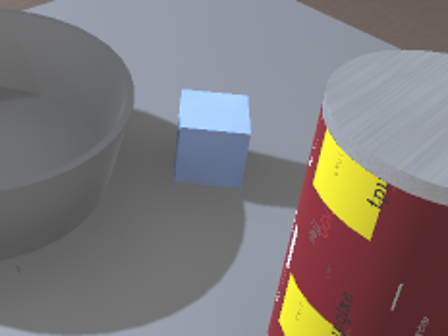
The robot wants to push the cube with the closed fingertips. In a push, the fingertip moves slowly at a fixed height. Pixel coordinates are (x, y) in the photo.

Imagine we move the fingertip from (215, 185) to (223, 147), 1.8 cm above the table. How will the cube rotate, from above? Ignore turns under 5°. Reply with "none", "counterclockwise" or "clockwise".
counterclockwise
